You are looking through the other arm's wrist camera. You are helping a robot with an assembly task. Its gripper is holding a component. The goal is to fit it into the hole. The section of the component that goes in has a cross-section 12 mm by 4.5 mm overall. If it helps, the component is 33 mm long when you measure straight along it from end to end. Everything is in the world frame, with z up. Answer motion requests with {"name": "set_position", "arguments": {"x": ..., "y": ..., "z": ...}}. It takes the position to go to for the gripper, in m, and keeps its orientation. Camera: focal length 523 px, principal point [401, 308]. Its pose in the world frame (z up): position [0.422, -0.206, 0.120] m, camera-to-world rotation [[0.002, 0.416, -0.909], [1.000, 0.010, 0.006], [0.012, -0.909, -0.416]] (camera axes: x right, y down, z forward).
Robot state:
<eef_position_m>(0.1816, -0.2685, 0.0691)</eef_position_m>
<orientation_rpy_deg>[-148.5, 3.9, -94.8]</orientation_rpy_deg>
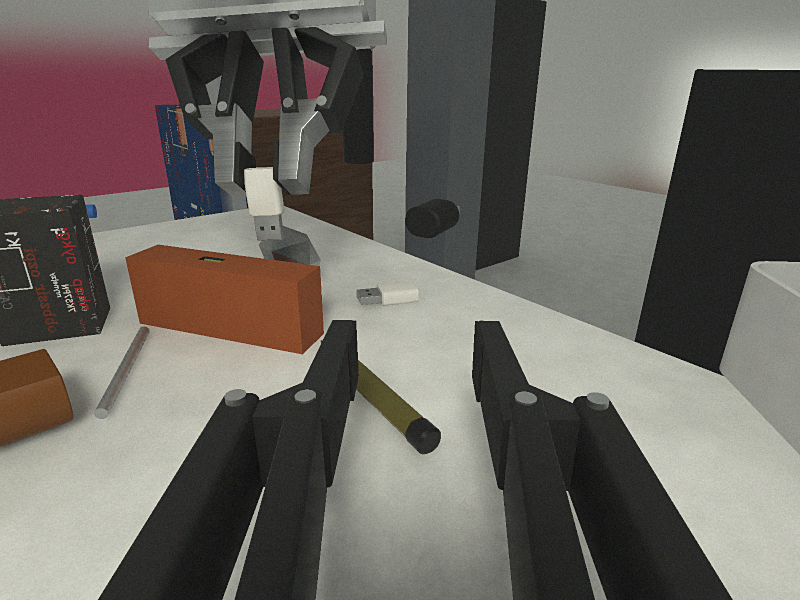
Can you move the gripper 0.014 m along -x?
{"name": "set_position", "arguments": {"x": 0.1676, "y": -0.2685, "z": 0.0691}}
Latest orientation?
[-148.5, 3.9, -94.8]
